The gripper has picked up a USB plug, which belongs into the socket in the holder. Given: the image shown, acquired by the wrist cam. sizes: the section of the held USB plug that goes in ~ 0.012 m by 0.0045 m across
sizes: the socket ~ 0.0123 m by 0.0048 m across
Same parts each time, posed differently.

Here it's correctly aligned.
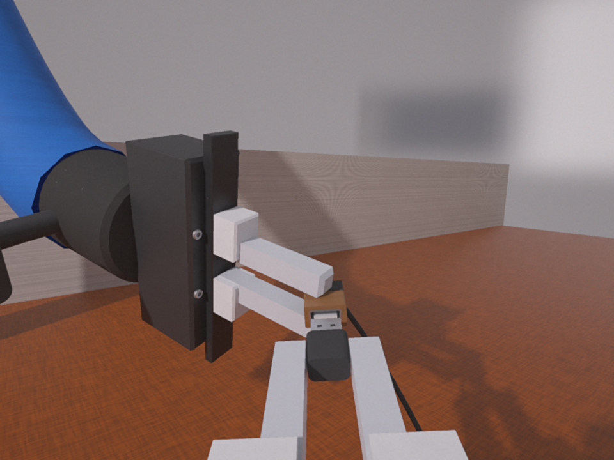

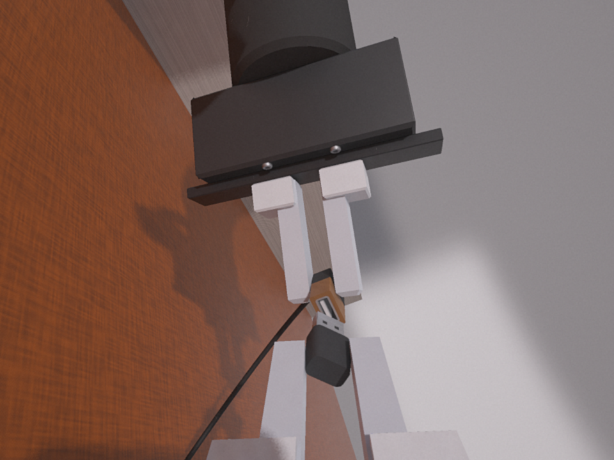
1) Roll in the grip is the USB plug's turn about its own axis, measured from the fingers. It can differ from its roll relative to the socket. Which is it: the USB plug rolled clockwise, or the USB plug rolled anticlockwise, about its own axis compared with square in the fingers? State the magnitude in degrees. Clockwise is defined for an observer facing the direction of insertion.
31° clockwise
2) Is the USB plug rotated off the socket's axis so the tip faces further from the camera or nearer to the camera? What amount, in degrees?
2° nearer
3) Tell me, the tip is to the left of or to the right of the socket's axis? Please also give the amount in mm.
0.3 mm right

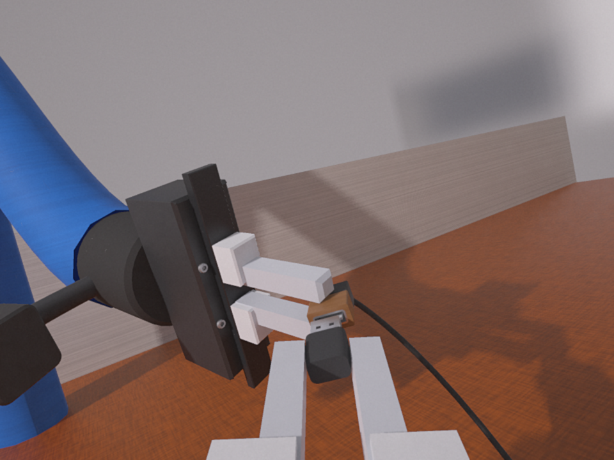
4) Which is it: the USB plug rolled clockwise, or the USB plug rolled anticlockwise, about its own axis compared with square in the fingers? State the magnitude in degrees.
13° anticlockwise
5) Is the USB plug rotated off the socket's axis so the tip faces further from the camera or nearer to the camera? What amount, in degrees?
1° nearer
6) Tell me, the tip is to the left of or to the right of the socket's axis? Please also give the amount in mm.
1.7 mm left

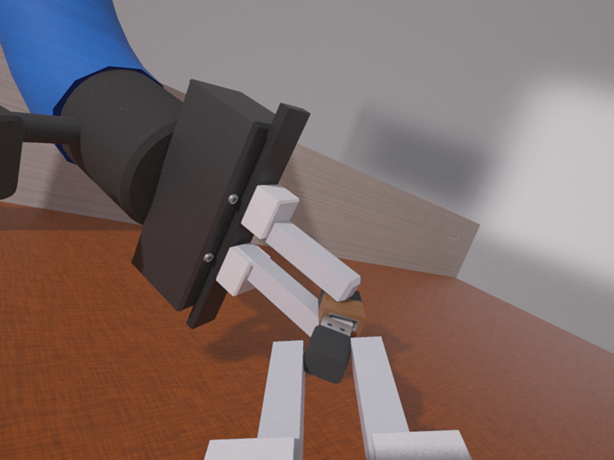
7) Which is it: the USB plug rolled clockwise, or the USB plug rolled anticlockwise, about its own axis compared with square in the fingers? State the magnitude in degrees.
21° clockwise
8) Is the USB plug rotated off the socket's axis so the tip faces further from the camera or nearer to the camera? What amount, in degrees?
5° further
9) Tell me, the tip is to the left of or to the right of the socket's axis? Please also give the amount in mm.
2.4 mm left

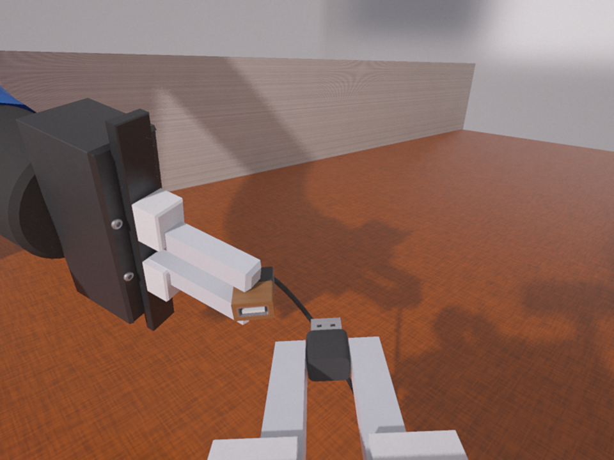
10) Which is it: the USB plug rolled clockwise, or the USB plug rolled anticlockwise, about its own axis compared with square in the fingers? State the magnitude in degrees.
0°
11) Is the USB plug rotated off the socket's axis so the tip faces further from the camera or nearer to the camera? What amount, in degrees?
16° further
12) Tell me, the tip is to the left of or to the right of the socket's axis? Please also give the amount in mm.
30.0 mm right
